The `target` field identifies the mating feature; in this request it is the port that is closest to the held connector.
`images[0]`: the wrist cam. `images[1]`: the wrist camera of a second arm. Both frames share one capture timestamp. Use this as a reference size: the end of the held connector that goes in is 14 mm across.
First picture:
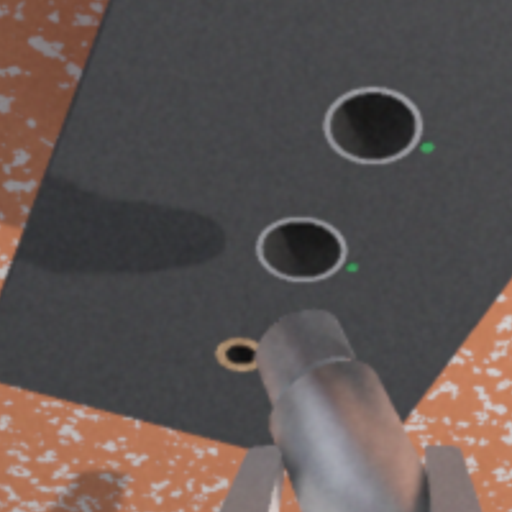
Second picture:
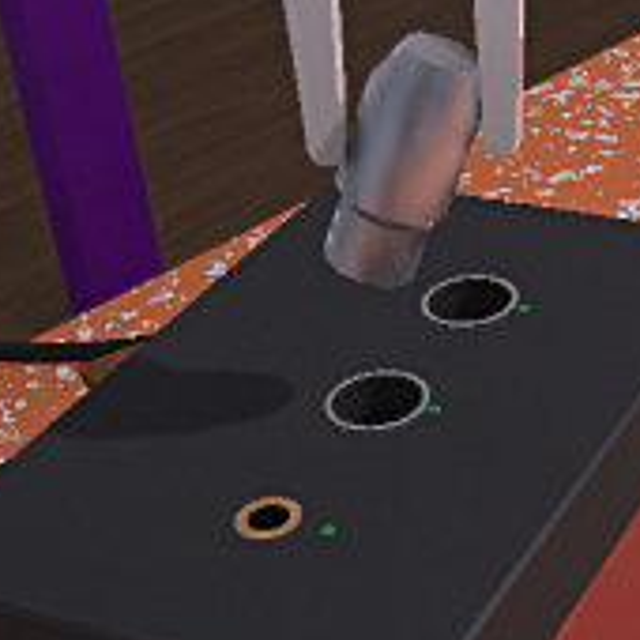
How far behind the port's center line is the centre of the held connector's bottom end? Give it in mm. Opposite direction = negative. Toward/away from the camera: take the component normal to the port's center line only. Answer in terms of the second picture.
3.2
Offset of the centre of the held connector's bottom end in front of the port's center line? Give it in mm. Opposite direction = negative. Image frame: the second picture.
-3.2
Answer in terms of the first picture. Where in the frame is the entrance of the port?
(301, 250)
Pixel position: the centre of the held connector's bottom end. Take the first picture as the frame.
(293, 333)
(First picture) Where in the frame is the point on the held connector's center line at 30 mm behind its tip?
(367, 500)
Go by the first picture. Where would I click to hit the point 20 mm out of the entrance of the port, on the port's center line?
(292, 343)
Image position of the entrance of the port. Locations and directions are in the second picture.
(377, 400)
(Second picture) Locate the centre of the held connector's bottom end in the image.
(364, 272)
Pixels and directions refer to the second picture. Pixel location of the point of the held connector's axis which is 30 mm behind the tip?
(425, 99)
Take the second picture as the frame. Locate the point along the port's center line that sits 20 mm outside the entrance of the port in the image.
(360, 288)
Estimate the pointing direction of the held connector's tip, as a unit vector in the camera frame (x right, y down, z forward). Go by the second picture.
[-0.34, 0.82, 0.46]
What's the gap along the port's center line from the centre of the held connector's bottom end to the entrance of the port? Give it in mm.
20.8 mm
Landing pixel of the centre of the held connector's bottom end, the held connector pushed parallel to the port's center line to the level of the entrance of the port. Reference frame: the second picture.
(382, 387)
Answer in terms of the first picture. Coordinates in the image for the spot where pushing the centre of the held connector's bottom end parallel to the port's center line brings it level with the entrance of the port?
(303, 236)
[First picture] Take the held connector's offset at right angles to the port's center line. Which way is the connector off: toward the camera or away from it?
Toward the camera, 3.4 mm.
